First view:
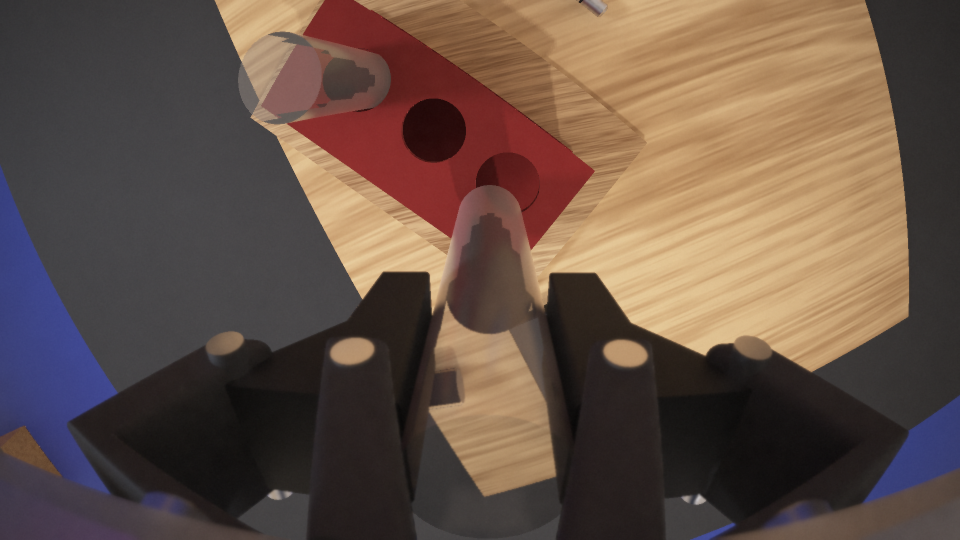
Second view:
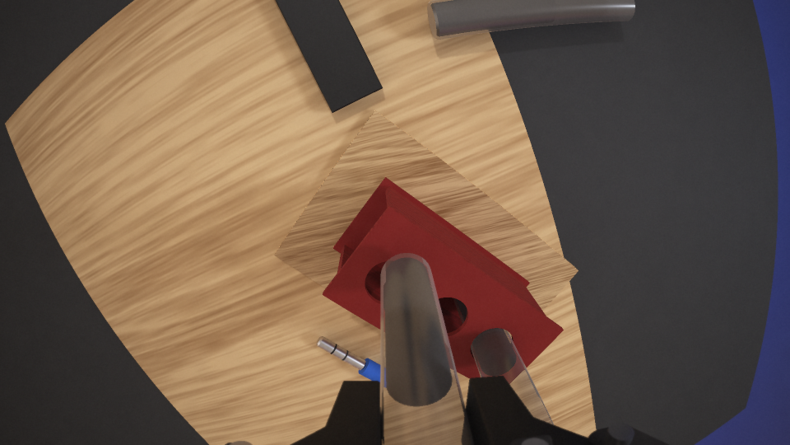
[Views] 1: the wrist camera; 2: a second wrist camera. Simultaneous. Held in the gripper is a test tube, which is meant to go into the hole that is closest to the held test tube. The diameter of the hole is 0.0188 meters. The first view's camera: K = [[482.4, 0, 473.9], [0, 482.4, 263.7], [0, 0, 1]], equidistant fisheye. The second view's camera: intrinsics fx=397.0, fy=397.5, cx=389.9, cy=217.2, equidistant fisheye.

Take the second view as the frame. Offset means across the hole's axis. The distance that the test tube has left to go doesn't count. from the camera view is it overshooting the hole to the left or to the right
to the right
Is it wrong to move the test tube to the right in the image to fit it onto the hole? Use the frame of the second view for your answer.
Yes
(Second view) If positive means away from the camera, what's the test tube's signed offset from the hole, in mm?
-6.7 mm
